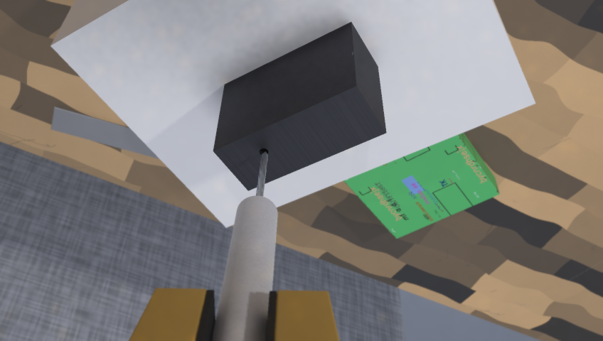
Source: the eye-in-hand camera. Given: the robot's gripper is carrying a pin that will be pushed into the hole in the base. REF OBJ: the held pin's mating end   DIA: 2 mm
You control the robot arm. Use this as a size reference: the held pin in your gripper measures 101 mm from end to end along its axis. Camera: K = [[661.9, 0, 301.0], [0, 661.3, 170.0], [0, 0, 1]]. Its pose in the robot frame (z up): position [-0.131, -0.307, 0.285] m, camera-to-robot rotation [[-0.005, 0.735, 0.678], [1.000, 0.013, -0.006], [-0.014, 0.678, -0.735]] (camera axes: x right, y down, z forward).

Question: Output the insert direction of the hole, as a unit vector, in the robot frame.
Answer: [0.00, 0.00, -1.00]
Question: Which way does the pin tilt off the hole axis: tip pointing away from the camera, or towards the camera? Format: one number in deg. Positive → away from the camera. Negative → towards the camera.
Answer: 18
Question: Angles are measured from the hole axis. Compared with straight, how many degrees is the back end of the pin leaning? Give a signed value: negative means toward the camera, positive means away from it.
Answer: -18°
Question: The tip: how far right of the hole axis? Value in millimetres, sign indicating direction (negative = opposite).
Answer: 0.5
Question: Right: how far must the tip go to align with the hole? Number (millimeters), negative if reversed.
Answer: -0.5
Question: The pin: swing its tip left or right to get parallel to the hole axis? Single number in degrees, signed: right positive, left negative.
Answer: -1
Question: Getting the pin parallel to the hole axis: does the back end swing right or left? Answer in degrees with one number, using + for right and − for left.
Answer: 1
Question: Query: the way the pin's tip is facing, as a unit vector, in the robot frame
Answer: [0.31, -0.01, -0.95]
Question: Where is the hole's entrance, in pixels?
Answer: [263, 151]
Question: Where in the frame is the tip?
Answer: [265, 151]
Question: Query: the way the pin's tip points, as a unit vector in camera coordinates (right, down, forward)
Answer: [0.00, -0.42, 0.91]
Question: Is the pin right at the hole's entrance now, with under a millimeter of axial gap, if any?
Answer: yes
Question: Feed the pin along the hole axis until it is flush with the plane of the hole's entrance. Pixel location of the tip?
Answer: [265, 151]
